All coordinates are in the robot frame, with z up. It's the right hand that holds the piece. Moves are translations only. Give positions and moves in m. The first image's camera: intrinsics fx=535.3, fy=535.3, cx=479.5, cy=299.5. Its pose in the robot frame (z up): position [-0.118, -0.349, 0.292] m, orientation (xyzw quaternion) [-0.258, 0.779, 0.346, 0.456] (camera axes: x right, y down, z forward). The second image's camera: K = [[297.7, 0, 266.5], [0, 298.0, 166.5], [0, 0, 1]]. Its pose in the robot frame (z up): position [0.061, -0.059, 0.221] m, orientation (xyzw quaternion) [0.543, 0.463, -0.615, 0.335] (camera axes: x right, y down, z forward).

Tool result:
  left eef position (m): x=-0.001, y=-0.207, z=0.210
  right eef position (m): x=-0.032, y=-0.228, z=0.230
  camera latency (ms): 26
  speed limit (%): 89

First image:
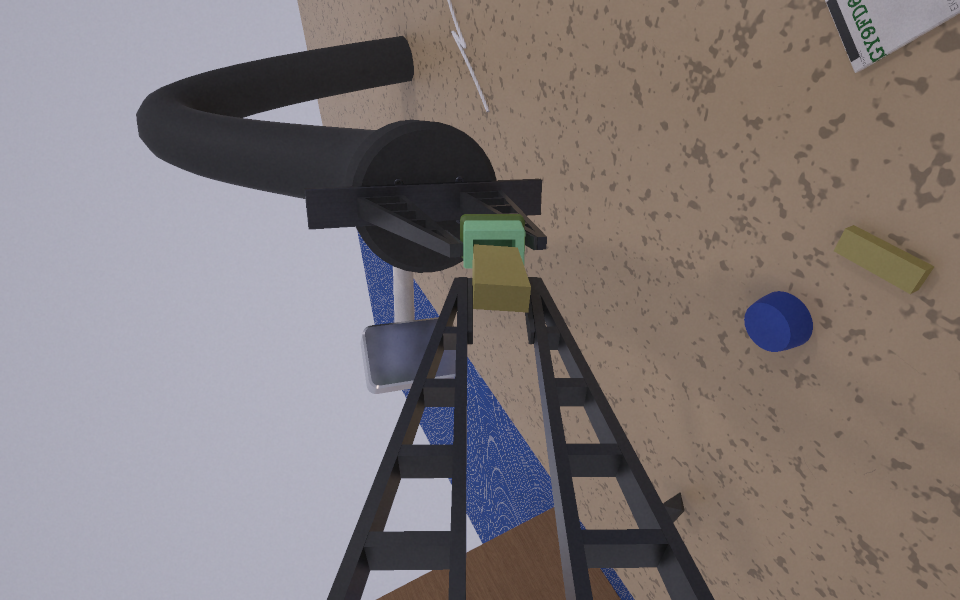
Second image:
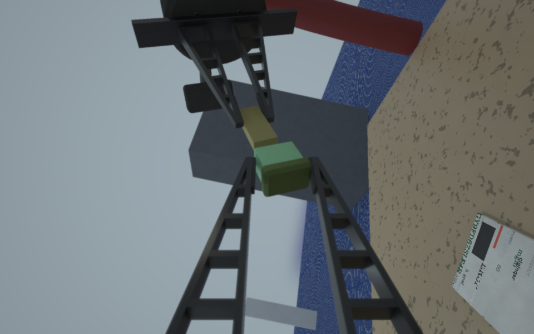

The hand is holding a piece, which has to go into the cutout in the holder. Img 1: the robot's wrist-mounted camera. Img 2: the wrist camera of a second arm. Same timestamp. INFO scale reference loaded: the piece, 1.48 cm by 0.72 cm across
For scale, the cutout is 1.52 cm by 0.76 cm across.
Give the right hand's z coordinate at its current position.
0.230
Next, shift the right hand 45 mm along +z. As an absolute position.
x=-0.032, y=-0.228, z=0.275
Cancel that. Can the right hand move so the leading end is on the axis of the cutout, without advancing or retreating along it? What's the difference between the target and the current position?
x=0.000, y=0.001, z=0.000
